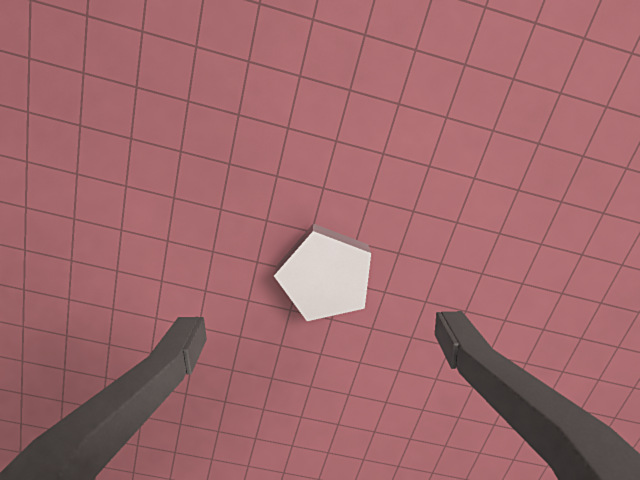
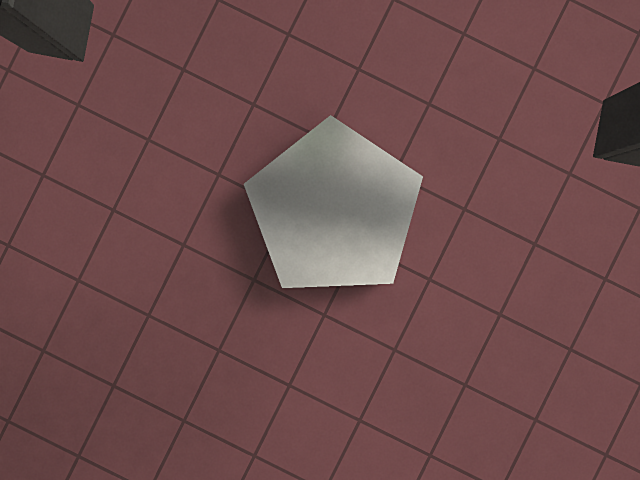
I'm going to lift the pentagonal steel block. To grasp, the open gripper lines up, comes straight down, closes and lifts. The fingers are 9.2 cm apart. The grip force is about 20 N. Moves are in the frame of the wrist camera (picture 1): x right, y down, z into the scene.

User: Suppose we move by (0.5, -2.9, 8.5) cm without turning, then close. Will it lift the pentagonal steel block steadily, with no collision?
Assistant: Yes
